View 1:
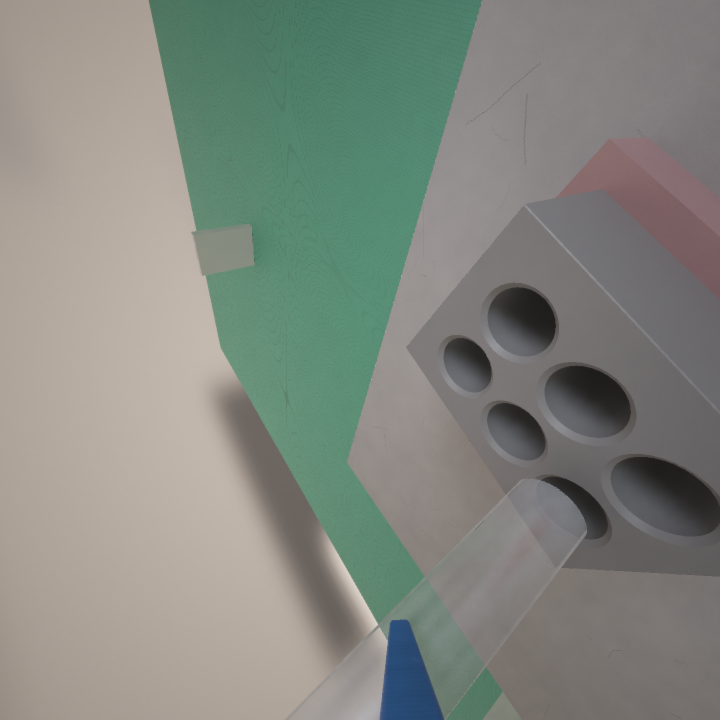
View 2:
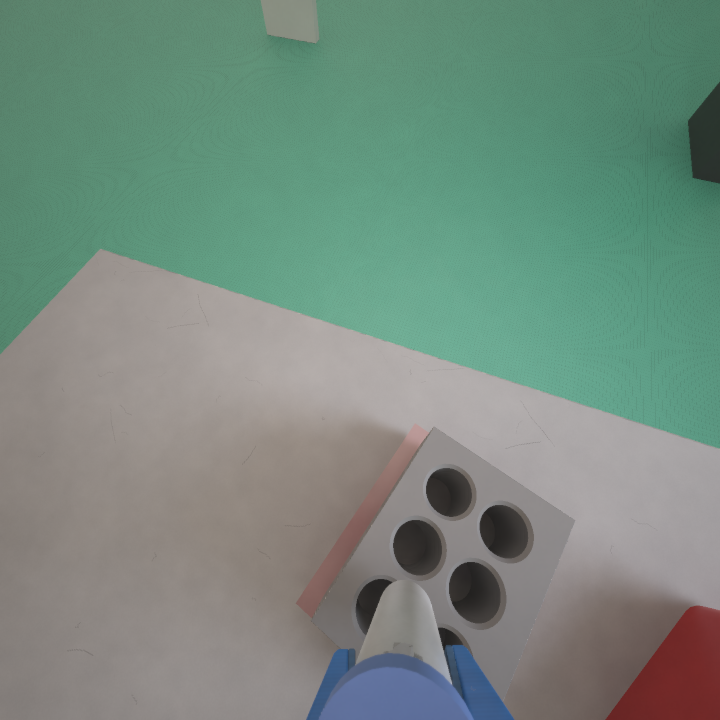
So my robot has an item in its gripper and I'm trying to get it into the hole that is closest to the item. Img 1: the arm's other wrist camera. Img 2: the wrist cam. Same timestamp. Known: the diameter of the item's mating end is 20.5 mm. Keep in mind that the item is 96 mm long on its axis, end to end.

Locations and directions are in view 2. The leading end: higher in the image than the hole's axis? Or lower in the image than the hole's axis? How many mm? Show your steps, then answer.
Leading end at (405, 611), hole at (381, 610)
Gap along the axis ≈ 9.9 mm
Pushed straight in, it lands at (402, 605)
Its miss has a component of 5.6 px toward the top of the picture
Scale that way ≈ 2.99 px/mm
Offset = 5.6 / 2.99 = 1.9 mm
Answer: 1.9 mm higher

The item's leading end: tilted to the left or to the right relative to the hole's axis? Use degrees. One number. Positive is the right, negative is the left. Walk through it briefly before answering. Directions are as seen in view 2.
Leading end at (405, 611)
50 mm back along its center line: (403, 659)
If it were straight, that would be at (429, 659)
The difference has a component of 25.9 px to the left
At about 4.0 px/mm, that's 25.9 / 4.0 = 6.5 mm
Its tail end leans asin(6.5 / 50) = 7° that way, so its leading end points to the right
Answer: 7
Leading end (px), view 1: (551, 506)
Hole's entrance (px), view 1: (566, 510)
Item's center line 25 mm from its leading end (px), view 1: (499, 565)
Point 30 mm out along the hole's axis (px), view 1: (512, 570)
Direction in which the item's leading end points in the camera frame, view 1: [0.79, -0.45, 0.42]
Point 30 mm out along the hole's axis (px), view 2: (387, 632)
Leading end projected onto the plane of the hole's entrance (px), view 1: (567, 488)

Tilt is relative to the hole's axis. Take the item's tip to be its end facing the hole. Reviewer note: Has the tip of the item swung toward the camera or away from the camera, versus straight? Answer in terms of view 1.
The tip has swung 7° toward the camera.

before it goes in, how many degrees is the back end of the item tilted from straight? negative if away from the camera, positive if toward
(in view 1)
-7°
